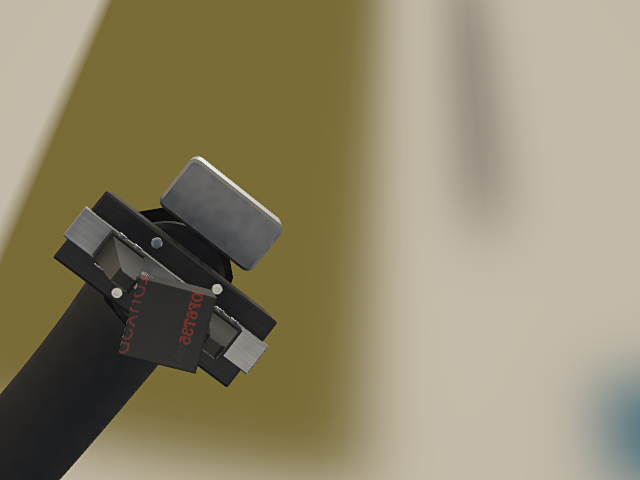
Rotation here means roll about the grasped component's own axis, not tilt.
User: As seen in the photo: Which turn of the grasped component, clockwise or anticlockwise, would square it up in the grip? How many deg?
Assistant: 23 degrees clockwise
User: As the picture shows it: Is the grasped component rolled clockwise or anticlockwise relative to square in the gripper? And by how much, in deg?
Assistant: 23 degrees anticlockwise
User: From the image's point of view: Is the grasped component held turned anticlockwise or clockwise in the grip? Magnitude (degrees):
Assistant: 23 degrees anticlockwise
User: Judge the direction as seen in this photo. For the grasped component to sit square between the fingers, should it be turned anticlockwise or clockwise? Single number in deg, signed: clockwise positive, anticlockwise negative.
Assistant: 23
